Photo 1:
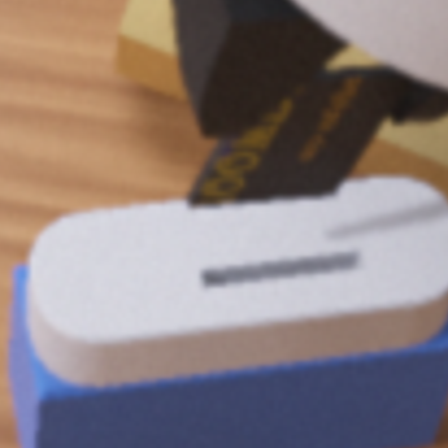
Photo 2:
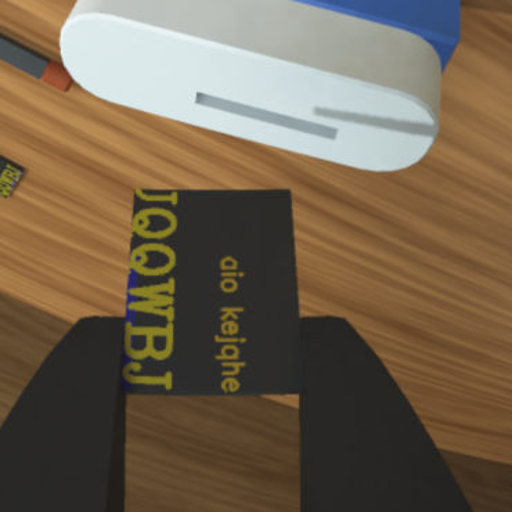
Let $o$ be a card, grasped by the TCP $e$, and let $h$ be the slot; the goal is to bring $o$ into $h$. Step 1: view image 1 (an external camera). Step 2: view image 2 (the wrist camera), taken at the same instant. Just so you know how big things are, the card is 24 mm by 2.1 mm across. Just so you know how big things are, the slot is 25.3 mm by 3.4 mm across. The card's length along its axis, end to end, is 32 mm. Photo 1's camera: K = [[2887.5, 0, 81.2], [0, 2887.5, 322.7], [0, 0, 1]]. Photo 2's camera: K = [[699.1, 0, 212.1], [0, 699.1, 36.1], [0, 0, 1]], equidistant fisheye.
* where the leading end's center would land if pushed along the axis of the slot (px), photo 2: (239, 101)
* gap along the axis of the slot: 18.7 mm
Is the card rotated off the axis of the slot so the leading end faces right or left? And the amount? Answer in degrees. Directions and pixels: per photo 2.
left, 14°
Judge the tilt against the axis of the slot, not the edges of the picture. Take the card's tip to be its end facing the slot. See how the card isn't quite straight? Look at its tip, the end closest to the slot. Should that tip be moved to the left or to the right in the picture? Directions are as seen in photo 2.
Right
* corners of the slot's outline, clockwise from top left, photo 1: (198, 269), (360, 249), (365, 268), (203, 288)
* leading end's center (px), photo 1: (260, 198)
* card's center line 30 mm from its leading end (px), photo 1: (333, 80)
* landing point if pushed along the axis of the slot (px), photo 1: (247, 262)
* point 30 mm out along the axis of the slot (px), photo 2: (225, 270)
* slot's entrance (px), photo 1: (282, 269)
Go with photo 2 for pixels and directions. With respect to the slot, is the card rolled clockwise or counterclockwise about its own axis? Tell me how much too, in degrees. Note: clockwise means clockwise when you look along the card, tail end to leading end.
counterclockwise, 6°
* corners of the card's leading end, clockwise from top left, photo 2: (134, 188), (290, 188), (289, 195), (135, 195)
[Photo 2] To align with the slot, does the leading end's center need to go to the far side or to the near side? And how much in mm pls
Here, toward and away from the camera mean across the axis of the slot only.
far side, 1.9 mm
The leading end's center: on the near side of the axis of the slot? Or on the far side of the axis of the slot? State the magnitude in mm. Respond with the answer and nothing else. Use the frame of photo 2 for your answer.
near side, 1.9 mm
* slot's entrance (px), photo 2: (266, 116)
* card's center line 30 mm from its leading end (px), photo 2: (212, 380)
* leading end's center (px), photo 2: (212, 192)
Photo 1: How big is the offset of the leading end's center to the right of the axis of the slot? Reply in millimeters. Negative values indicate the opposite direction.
-5.4
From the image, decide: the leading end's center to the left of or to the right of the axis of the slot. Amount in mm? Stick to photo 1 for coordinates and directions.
left, 5.4 mm
